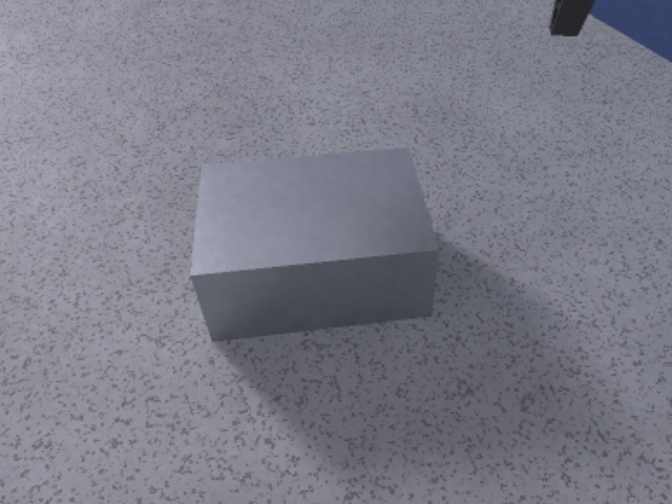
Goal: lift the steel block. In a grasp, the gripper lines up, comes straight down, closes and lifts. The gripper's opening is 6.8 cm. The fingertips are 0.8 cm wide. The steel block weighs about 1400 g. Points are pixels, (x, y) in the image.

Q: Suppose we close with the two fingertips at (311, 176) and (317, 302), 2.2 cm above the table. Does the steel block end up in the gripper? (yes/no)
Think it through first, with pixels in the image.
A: Way in: clear.
The fingers overlap it by 1.5 cm from their tips.
Width at the pads: 5.8 cm
Once gripped, the pads press on it head-on.
Weight: about 1400 g
Center of mass: (315, 239), 0.1 cm horizontally from the middle of where it's gripped
The pads can hold that.
Answer: yes
